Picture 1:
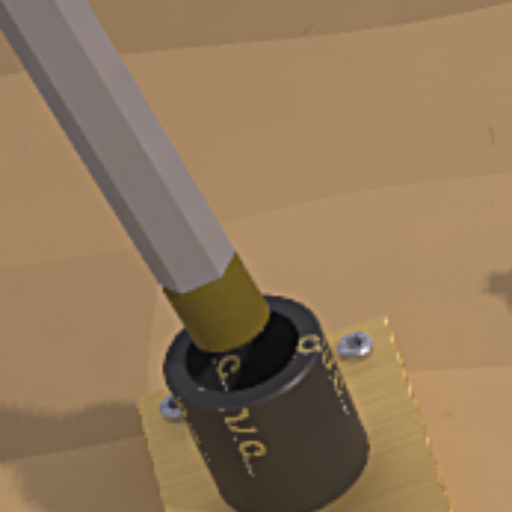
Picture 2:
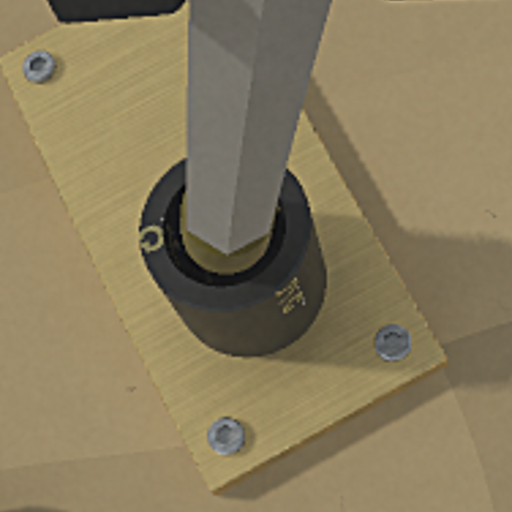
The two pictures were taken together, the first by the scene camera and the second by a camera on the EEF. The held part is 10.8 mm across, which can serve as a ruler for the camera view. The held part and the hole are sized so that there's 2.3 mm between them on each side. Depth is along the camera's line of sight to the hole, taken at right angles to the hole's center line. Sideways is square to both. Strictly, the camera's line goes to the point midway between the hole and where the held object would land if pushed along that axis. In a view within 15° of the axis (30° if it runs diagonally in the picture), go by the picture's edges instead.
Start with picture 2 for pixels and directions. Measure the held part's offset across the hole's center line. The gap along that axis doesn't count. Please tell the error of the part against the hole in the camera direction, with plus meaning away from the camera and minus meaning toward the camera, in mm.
-1.6 mm
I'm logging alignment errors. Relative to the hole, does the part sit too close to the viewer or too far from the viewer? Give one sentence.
It sits too close to the viewer.
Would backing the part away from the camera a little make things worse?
No
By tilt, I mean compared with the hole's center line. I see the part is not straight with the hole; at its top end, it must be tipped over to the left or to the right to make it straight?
It must be tipped to the left.
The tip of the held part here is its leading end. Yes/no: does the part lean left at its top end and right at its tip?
no
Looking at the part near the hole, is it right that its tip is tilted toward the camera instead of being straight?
No
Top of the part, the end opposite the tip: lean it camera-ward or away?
Away
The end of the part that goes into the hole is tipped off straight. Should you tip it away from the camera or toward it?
toward
